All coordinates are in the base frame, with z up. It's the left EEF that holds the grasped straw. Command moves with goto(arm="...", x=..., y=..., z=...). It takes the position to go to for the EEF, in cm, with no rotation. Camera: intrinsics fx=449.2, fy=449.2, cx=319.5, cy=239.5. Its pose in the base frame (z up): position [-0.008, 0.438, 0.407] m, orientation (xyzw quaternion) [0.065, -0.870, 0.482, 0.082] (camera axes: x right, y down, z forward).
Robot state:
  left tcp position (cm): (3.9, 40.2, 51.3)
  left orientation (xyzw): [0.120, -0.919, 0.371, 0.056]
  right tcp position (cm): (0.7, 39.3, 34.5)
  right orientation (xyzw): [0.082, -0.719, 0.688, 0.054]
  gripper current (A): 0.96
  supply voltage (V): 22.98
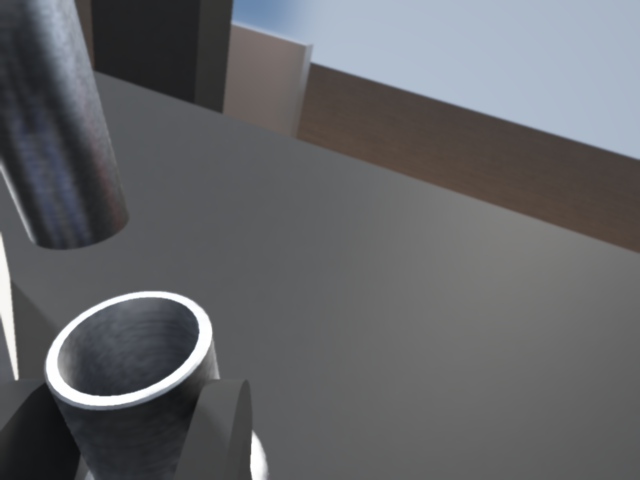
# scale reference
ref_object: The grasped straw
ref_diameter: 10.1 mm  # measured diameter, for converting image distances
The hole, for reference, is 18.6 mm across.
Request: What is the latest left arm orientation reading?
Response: [0.120, -0.919, 0.371, 0.056]
